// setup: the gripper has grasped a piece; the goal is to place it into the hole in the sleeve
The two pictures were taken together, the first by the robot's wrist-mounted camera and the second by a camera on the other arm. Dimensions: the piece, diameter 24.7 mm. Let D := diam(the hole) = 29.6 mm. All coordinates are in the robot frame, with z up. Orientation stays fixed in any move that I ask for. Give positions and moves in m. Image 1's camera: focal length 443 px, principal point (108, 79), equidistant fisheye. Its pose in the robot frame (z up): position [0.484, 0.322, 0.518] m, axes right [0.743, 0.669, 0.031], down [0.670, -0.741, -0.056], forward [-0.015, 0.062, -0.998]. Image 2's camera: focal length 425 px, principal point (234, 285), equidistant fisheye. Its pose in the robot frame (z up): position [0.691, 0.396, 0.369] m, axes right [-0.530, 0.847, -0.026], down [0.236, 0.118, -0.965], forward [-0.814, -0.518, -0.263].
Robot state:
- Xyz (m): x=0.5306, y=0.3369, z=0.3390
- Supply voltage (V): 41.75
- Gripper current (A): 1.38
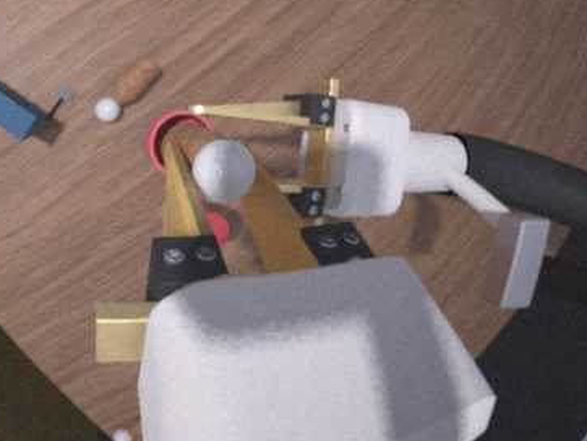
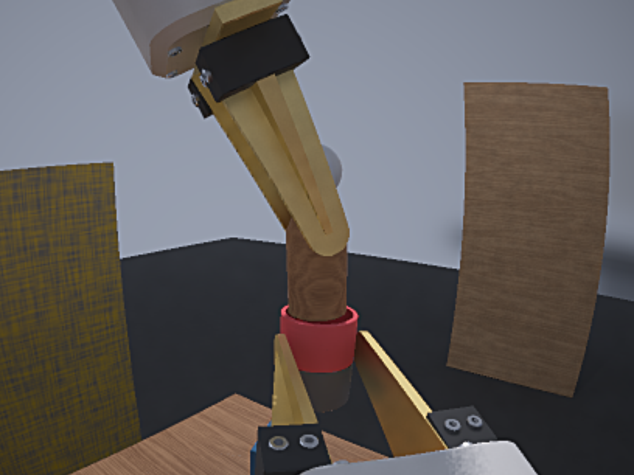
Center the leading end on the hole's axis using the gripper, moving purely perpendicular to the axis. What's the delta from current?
x=-0.0020, y=0.0004, z=0.0000

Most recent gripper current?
1.38 A
